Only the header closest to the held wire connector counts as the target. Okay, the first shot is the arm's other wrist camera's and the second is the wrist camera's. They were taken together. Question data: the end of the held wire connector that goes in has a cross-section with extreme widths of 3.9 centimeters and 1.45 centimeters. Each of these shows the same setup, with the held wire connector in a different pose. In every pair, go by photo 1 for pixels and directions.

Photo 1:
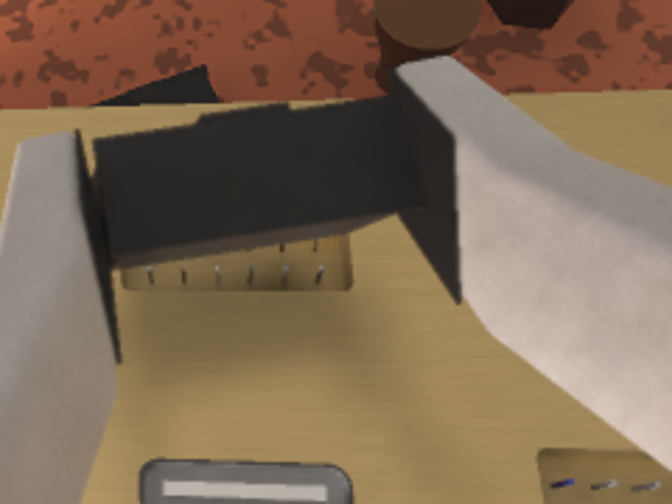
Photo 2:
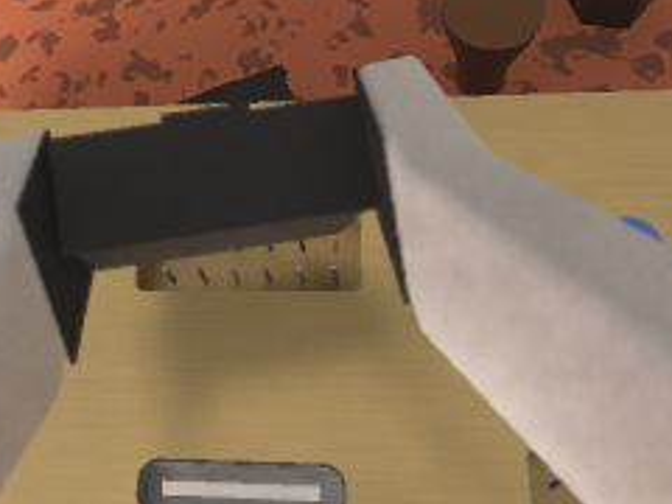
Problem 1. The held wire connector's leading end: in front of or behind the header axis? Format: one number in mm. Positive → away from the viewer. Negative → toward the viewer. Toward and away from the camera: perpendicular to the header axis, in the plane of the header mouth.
-1
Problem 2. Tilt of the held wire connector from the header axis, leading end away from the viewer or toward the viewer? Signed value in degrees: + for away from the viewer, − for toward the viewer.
10
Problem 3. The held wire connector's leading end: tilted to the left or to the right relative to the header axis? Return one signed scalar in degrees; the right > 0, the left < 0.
-11
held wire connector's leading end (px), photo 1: [220, 206]
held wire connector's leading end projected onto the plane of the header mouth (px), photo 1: [220, 251]

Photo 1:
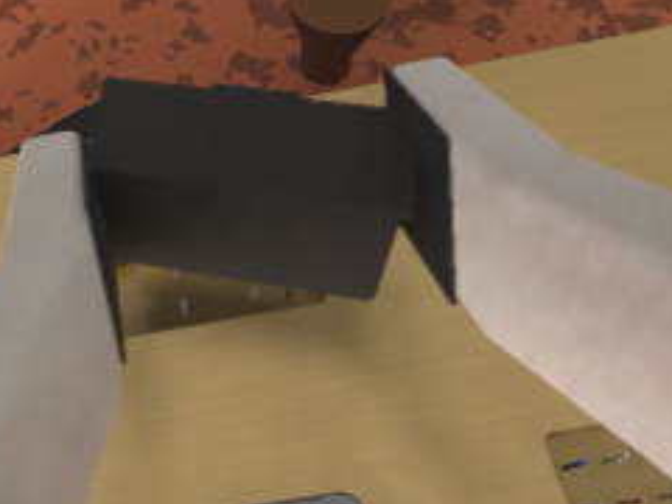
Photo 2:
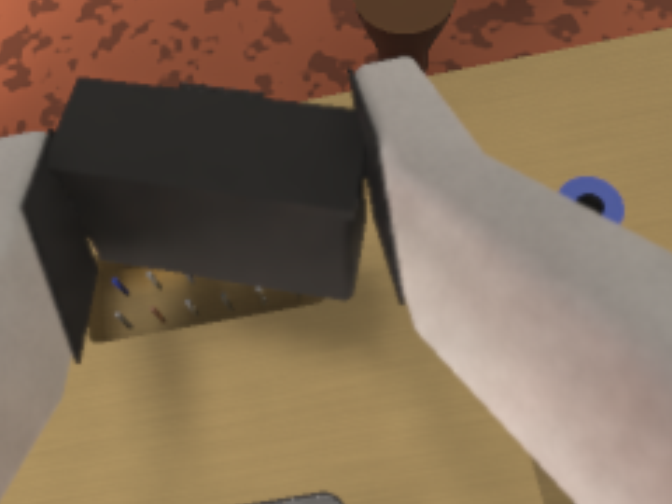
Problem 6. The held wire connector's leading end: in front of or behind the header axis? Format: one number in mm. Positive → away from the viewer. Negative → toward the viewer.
2
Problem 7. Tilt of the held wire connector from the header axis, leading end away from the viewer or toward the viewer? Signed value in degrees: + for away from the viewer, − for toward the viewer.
-10
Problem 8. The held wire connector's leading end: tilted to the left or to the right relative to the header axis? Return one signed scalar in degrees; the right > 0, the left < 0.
-1
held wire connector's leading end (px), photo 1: [242, 237]
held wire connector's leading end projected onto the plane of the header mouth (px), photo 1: [240, 266]

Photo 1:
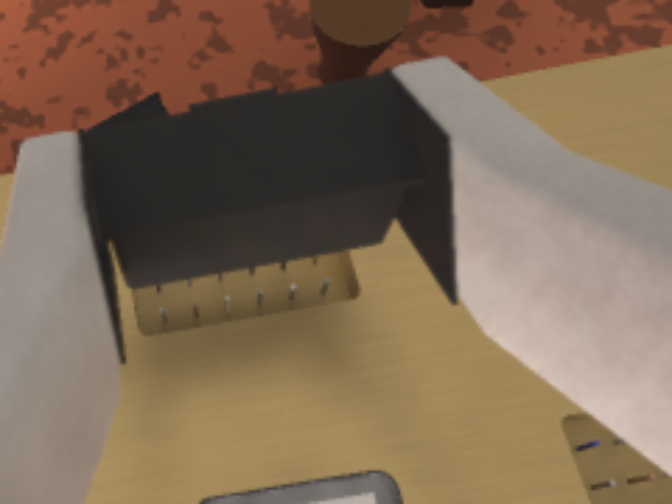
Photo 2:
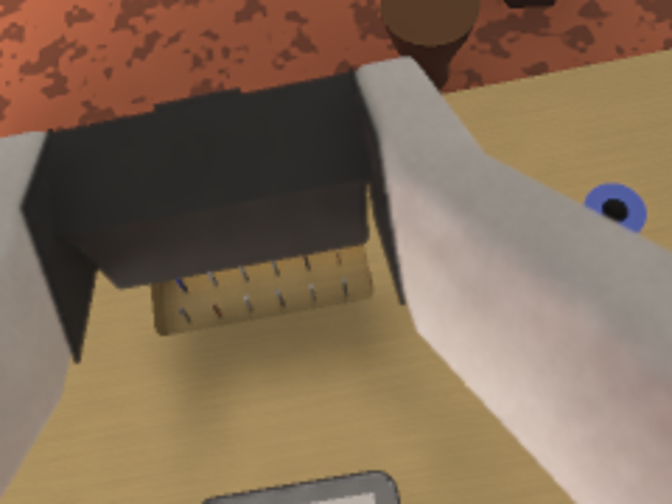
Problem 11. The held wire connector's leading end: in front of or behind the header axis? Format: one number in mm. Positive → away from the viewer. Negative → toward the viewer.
0
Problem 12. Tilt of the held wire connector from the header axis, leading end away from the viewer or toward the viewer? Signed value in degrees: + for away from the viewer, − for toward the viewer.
0
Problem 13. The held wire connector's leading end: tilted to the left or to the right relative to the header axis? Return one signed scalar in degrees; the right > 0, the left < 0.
0
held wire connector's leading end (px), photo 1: [243, 222]
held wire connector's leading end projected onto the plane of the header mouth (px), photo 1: [240, 276]
